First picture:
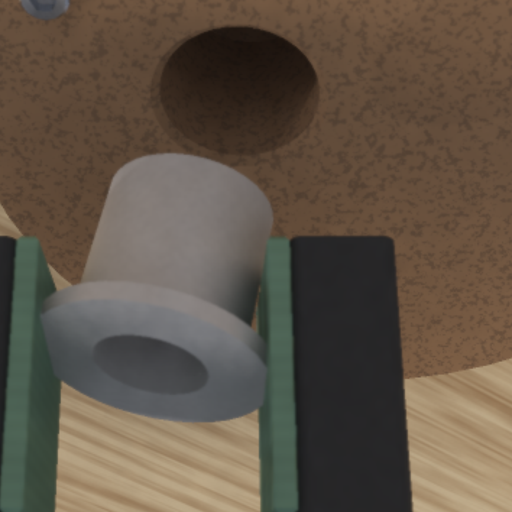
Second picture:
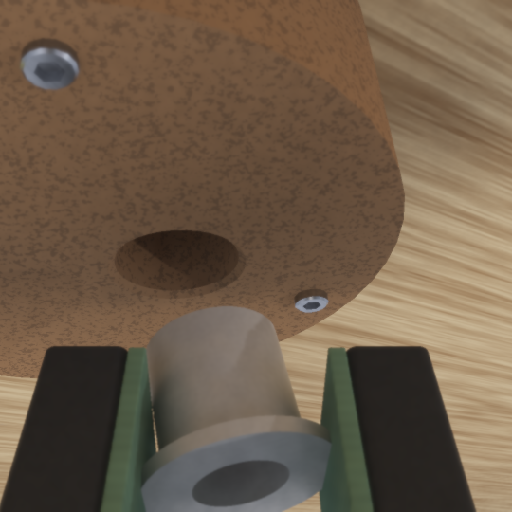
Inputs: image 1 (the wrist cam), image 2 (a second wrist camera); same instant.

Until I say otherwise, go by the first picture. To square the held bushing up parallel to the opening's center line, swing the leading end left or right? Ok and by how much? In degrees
Left, 6°
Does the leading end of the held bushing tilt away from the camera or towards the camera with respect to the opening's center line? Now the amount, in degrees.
Towards, 11°
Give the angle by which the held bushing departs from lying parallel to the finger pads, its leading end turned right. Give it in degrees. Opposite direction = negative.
12
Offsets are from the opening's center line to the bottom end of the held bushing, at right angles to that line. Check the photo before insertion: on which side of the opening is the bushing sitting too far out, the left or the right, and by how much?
The left, 4.0 mm
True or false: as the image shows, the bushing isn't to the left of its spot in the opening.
False
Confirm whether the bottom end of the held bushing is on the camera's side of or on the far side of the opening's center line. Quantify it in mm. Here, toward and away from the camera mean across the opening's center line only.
Far side, 3.8 mm
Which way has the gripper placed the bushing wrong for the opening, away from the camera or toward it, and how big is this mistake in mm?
Away from the camera, 3.8 mm.
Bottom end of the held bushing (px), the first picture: (191, 206)
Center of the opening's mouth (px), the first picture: (238, 99)
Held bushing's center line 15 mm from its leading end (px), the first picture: (161, 323)
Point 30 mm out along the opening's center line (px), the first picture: (221, 287)
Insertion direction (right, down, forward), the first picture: [0.08, -0.70, 0.71]
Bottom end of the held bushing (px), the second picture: (211, 348)
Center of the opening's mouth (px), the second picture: (177, 267)
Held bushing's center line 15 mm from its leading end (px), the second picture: (232, 446)
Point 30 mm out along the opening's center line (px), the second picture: (186, 465)
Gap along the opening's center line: 15.1 mm
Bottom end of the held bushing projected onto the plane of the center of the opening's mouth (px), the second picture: (204, 253)
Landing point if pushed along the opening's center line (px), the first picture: (202, 120)
